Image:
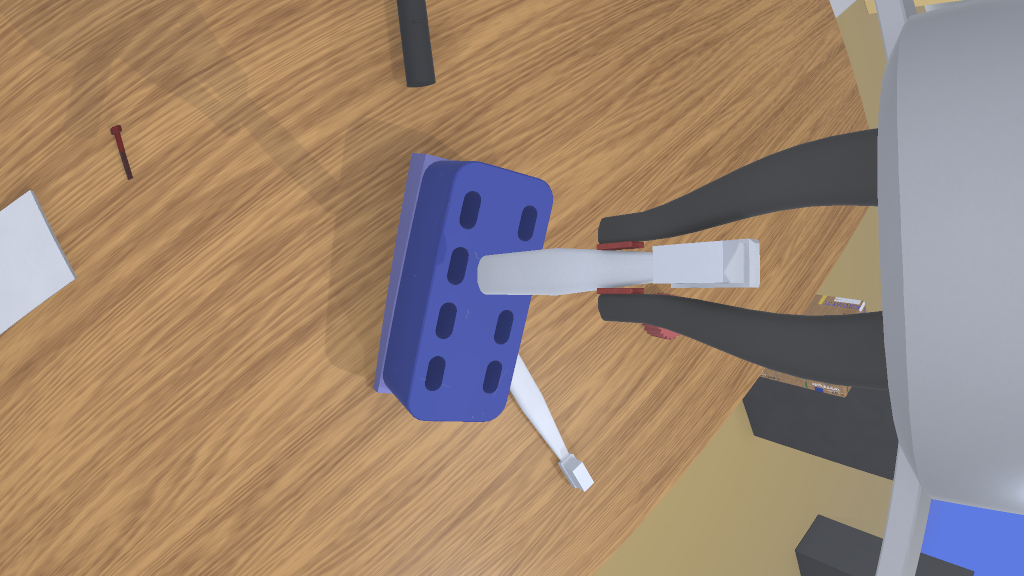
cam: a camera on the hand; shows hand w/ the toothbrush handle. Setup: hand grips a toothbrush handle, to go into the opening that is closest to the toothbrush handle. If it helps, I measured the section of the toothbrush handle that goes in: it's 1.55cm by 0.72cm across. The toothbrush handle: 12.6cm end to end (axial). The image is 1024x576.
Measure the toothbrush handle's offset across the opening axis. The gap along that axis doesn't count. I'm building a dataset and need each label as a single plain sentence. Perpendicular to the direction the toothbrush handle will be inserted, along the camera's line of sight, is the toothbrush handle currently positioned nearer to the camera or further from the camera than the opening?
It is positioned further from the camera.
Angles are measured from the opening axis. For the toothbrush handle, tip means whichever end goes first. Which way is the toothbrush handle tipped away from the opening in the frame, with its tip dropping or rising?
dropping
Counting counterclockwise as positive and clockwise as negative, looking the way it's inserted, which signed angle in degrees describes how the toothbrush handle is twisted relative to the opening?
7°
